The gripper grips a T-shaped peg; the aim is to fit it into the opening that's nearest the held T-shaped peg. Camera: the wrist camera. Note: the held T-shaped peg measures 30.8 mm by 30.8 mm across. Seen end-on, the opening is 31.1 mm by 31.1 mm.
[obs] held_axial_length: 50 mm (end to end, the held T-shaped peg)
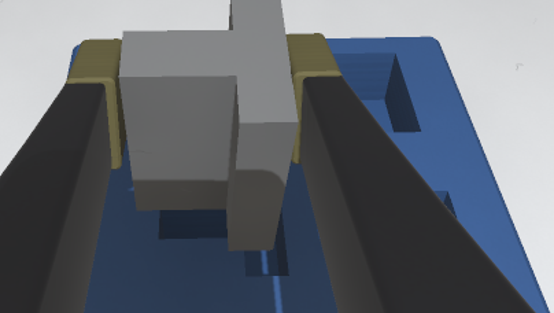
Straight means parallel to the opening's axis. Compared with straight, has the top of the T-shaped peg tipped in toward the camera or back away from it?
It has tipped 5.6 degrees in toward the camera.

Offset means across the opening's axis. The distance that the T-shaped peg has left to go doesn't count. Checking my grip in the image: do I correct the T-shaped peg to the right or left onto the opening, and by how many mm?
Right, 4 mm

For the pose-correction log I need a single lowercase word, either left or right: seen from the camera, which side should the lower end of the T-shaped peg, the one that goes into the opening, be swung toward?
right

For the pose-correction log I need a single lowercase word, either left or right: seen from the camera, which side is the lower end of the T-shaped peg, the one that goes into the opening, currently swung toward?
left
